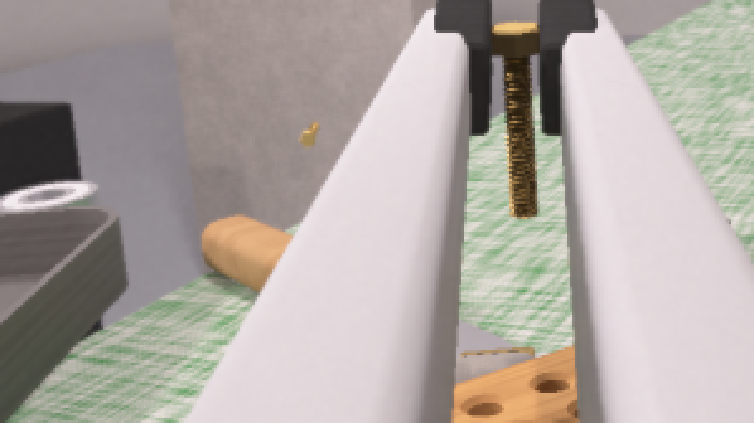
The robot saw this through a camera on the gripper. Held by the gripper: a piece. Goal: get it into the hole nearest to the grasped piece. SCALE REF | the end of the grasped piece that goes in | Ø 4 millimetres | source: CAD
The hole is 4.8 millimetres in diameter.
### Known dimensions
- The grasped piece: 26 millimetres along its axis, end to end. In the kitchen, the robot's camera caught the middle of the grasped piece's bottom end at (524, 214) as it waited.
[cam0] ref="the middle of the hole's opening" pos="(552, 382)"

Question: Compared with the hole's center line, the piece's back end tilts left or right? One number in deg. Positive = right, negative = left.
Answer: 2

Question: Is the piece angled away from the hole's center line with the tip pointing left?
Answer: yes
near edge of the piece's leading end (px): (524, 219)
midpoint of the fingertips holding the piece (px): (515, 37)
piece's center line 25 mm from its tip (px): (514, 30)
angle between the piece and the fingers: 102 degrees
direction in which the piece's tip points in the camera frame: [0.05, 0.99, 0.16]
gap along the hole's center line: 23.7 mm
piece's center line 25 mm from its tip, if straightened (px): (506, 29)
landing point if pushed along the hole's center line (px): (539, 382)
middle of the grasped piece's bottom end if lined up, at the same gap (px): (536, 213)
